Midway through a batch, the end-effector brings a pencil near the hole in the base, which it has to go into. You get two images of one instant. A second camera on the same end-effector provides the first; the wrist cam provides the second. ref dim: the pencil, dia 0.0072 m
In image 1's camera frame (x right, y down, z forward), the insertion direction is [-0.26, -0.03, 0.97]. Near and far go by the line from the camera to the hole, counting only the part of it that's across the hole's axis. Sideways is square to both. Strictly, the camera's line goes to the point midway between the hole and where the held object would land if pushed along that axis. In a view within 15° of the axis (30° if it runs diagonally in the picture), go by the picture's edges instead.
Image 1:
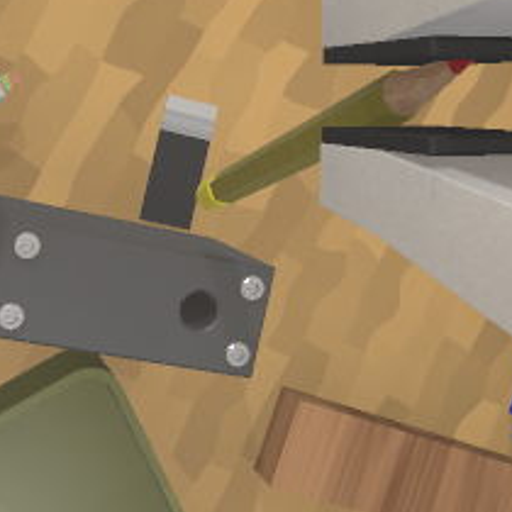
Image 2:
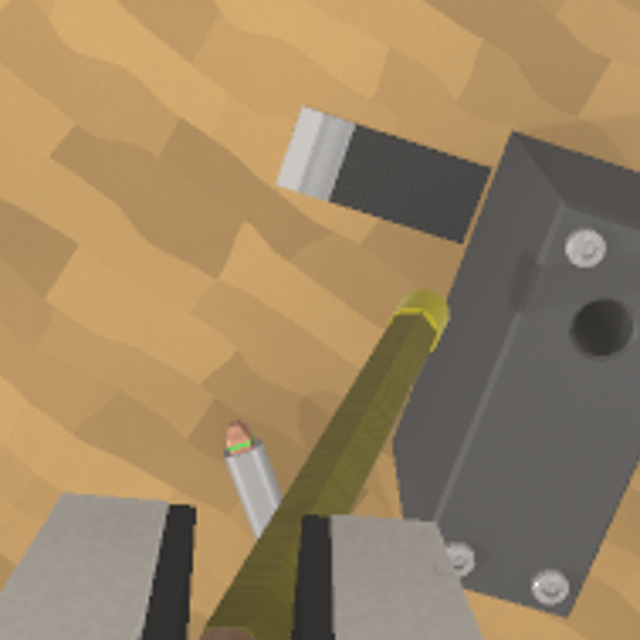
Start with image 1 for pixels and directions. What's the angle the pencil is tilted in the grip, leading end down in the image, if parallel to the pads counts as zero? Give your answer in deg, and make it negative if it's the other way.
16

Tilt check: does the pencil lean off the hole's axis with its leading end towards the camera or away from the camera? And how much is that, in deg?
Away, 8 deg

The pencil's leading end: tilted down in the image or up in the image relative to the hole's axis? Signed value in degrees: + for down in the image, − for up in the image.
14

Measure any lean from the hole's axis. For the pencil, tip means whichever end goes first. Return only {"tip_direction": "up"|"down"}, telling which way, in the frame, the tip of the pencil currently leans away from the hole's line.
{"tip_direction": "down"}
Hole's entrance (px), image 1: (199, 311)
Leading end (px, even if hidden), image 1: (210, 195)
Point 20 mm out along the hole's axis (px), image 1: (230, 334)
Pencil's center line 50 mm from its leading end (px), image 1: (299, 148)
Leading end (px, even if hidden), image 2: (425, 310)
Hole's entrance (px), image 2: (604, 329)
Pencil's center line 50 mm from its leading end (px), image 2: (339, 466)
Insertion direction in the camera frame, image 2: [0.00, -0.29, 0.96]
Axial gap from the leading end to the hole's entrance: 2.3 mm
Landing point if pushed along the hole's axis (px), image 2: (423, 304)
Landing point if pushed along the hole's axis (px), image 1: (206, 194)
